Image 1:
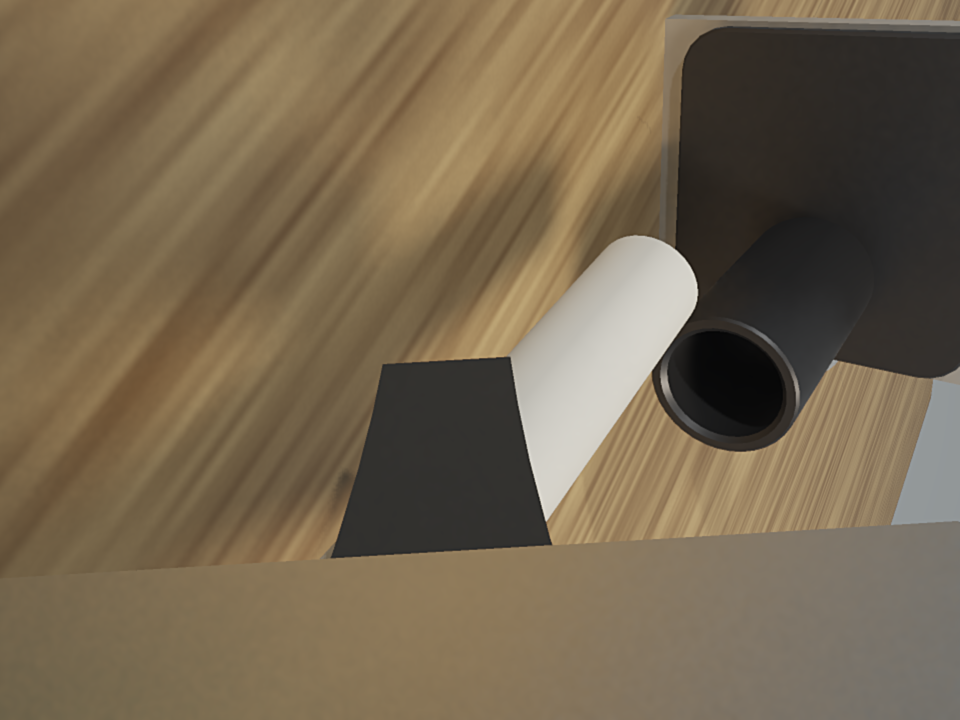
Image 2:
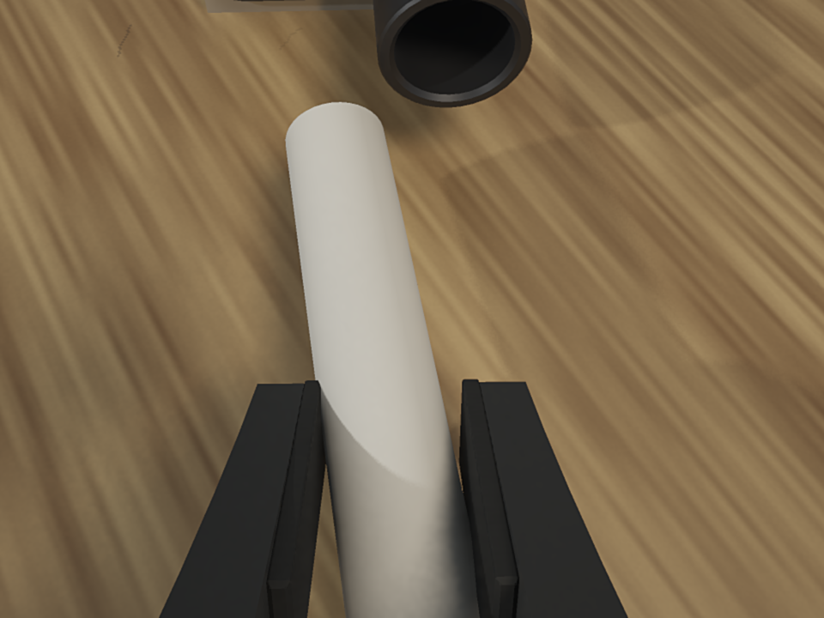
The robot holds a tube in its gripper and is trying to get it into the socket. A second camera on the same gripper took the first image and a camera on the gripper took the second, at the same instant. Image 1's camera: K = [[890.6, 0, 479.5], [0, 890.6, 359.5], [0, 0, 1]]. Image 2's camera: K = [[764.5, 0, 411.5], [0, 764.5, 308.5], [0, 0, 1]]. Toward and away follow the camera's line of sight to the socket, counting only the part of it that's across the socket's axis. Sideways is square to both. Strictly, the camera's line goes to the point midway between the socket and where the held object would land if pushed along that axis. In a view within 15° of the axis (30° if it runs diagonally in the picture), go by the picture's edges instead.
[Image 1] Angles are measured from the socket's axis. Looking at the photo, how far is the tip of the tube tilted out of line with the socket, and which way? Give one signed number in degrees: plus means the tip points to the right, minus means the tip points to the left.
-5°
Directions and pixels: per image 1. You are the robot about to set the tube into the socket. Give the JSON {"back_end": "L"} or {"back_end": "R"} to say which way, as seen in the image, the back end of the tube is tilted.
{"back_end": "R"}
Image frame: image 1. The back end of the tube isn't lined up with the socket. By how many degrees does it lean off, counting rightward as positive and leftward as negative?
+5°
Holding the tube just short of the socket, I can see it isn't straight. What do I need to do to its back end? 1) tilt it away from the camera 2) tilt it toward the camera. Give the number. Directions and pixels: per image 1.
2
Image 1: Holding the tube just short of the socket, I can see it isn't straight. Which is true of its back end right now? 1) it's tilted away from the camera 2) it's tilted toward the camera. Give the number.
1
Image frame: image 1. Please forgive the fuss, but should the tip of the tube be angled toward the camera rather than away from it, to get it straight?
No
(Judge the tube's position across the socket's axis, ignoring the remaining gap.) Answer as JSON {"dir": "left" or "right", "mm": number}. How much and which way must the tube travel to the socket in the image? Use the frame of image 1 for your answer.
{"dir": "right", "mm": 19.1}
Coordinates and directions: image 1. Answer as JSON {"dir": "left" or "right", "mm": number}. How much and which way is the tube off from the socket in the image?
{"dir": "left", "mm": 19.1}
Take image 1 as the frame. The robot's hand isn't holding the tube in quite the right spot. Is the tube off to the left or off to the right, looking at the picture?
It's off to the left.
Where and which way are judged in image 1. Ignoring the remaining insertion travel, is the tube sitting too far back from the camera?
No.
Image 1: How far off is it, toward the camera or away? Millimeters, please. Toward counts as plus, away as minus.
+10.6 mm
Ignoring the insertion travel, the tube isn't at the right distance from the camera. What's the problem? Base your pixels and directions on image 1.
It's too close to the camera.
